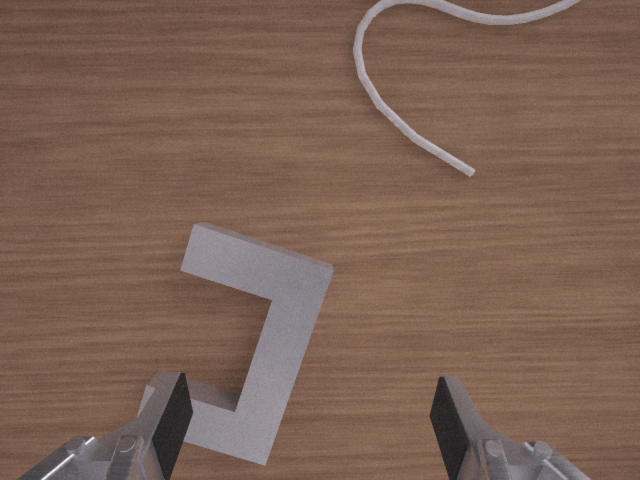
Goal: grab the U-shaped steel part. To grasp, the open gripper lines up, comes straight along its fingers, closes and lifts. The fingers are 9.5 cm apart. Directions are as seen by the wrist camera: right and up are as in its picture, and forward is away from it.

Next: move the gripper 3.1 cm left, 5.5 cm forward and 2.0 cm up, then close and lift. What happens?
It's held firmly, and lifts cleanly.

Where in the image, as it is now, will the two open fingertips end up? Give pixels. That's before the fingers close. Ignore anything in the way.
[170, 312] and [344, 315]

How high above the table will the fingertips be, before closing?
1.2 cm
